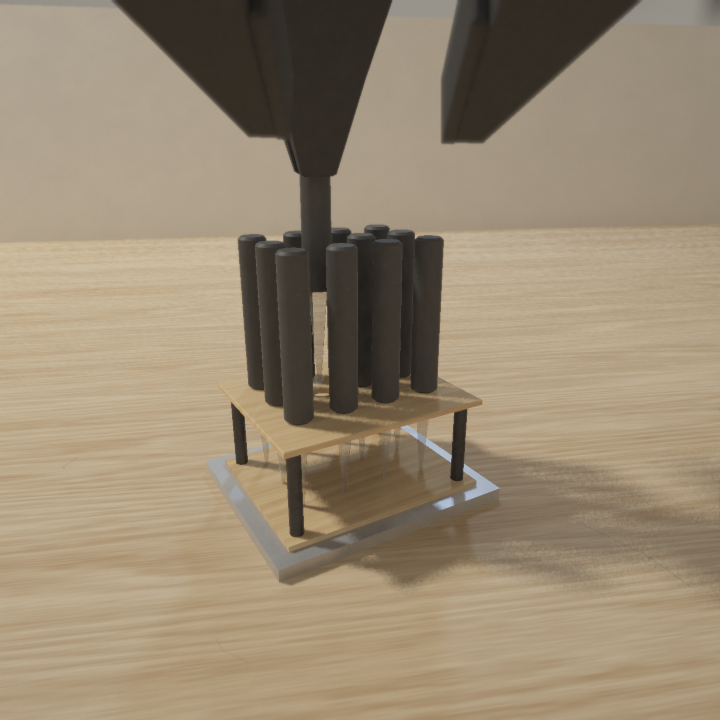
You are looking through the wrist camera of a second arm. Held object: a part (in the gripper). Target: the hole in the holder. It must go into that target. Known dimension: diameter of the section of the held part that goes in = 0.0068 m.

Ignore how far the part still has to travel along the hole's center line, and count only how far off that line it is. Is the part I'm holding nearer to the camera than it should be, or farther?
It's nearer than it should be.

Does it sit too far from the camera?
No.

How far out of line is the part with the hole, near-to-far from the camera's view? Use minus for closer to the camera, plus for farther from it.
-4 mm

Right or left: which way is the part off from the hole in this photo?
It's off to the left.
